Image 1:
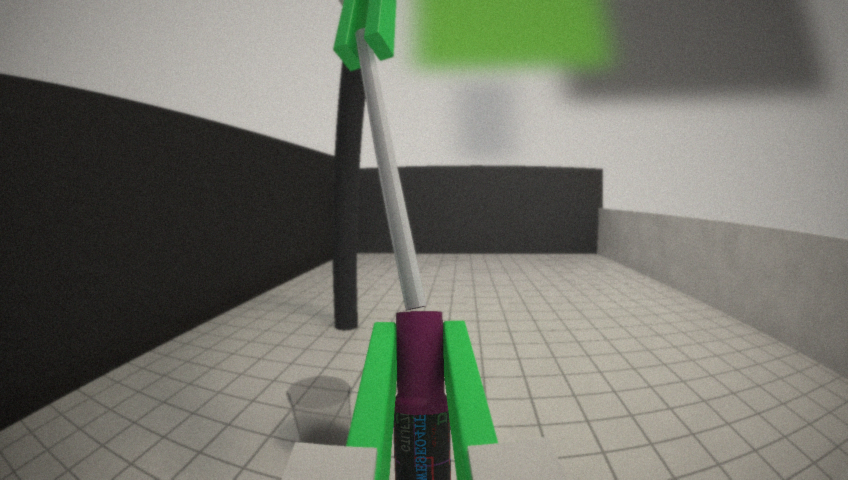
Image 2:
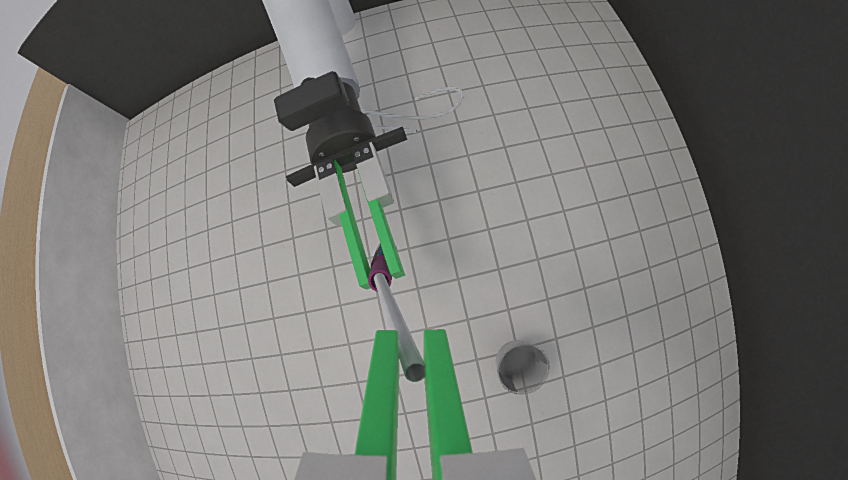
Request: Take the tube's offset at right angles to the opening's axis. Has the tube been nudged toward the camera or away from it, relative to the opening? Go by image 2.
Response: Toward it
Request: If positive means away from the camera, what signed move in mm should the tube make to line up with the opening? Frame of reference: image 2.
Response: +2.9 mm
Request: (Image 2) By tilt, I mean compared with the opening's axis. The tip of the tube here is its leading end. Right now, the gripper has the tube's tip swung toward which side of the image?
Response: Left
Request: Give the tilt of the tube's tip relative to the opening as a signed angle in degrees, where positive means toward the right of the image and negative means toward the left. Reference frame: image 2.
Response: -8°
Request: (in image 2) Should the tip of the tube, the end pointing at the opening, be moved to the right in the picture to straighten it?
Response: Yes
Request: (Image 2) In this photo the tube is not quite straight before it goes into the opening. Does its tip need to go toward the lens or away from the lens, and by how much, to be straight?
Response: Toward the lens, 8°
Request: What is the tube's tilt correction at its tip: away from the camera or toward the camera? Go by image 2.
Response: The tip needs 8° toward the camera.
